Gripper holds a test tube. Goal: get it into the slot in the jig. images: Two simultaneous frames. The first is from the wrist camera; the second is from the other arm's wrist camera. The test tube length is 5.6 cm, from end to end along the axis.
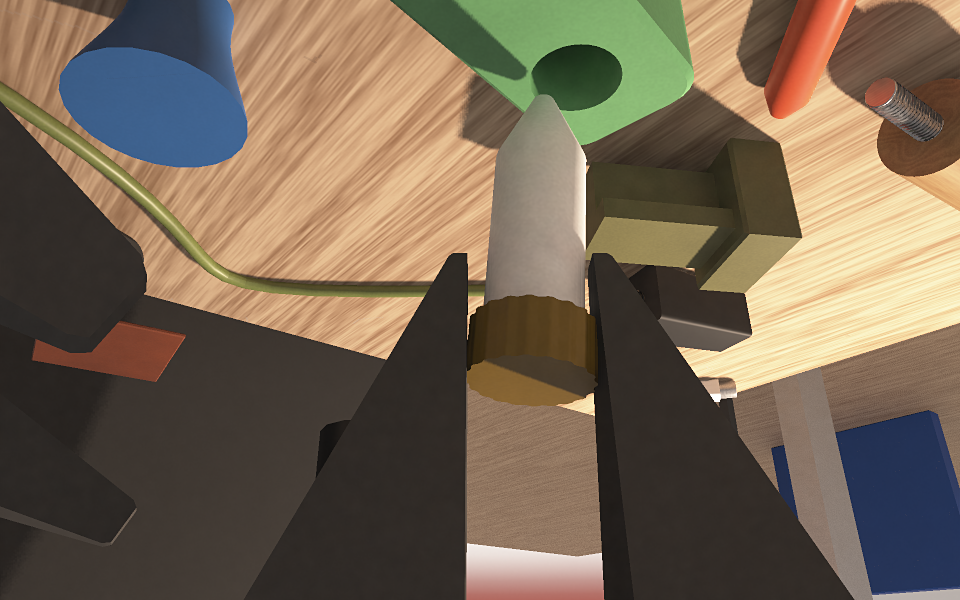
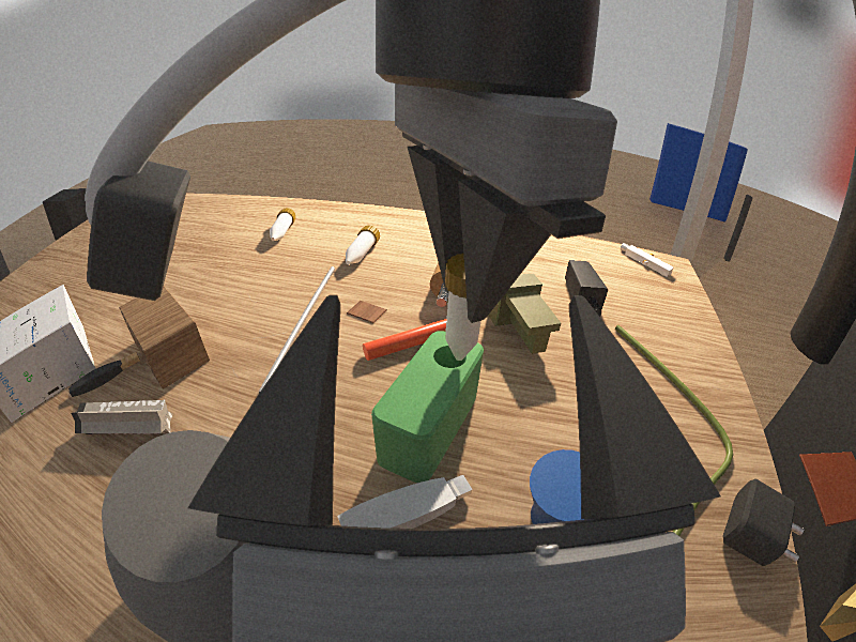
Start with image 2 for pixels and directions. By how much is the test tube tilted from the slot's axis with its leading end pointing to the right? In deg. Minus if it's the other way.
-1

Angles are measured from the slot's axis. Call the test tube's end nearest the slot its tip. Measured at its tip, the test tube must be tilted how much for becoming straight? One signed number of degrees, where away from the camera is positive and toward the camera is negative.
-5°

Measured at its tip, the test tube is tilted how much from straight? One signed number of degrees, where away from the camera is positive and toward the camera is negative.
+5°

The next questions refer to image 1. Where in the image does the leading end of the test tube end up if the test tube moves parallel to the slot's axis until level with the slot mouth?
(542, 87)

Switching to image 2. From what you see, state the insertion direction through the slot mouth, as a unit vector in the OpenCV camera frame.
[-0.03, 0.79, 0.61]

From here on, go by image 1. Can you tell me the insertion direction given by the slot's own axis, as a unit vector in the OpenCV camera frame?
[0.00, -0.89, 0.45]

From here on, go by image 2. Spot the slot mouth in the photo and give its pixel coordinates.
(450, 356)

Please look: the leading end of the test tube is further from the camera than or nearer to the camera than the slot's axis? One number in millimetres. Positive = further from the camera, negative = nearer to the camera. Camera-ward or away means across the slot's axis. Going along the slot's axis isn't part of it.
-4.1

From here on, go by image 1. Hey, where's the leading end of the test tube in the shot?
(543, 102)

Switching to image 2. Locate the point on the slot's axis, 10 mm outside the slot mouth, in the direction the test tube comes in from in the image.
(451, 341)

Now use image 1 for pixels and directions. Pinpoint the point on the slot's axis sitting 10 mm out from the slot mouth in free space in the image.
(579, 121)

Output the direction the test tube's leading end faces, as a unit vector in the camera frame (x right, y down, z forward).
[0.08, -0.87, 0.48]

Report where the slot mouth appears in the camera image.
(575, 79)

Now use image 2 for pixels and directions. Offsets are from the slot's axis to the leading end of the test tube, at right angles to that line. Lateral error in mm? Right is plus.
4.8 mm

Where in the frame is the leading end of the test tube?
(459, 357)

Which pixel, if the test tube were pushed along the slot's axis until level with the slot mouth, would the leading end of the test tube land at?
(458, 362)

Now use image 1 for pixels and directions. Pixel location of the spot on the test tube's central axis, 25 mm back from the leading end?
(538, 211)

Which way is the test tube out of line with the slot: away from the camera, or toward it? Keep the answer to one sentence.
It is out of line away from the camera.

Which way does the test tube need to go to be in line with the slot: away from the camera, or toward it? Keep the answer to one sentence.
It needs to go toward the camera.
